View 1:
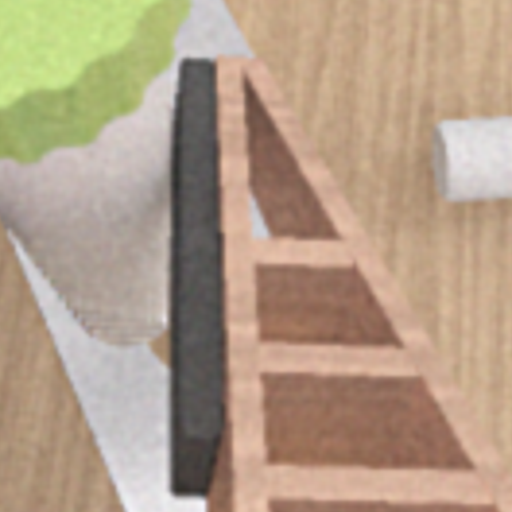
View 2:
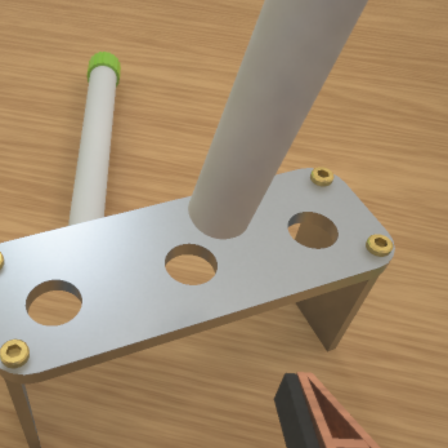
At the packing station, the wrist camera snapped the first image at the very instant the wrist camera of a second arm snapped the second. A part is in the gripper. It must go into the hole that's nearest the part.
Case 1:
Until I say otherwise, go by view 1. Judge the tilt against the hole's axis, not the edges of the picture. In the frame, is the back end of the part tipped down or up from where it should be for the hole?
down
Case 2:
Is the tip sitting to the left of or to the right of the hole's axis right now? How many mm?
left, 8.1 mm
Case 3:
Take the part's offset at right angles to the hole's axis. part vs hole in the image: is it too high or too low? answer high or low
low
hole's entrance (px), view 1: [197, 320]
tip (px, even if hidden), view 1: [127, 284]
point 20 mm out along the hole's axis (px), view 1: [204, 269]
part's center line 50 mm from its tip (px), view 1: [92, 195]
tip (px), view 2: [217, 216]
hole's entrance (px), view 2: [191, 263]
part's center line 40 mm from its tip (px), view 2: [302, 28]
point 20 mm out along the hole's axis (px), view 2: [200, 204]
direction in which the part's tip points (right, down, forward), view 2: [-0.17, 0.57, 0.80]
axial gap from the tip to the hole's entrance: 25.0 mm
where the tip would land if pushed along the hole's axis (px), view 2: [202, 292]
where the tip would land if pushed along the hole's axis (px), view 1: [127, 346]
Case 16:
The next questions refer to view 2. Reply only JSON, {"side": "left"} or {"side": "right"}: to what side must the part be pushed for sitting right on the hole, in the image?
{"side": "left"}
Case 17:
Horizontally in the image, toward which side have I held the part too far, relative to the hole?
The right.
